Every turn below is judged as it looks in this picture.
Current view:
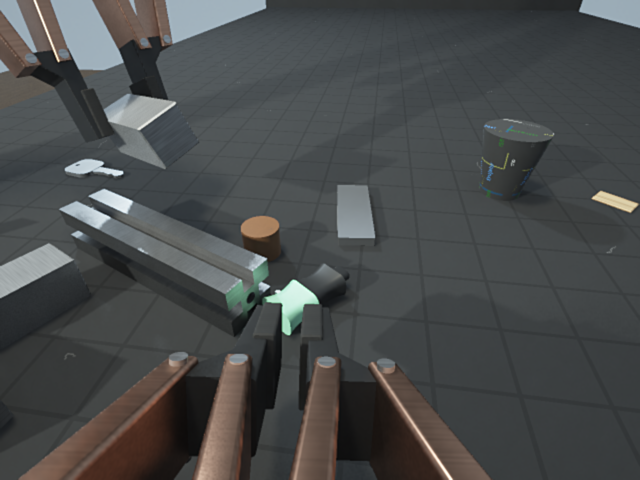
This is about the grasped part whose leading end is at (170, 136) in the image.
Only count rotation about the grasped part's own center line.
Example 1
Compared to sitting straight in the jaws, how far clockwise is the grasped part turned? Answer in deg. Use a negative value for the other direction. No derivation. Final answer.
-18.4
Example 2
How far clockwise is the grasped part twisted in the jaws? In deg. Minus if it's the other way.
-18.4
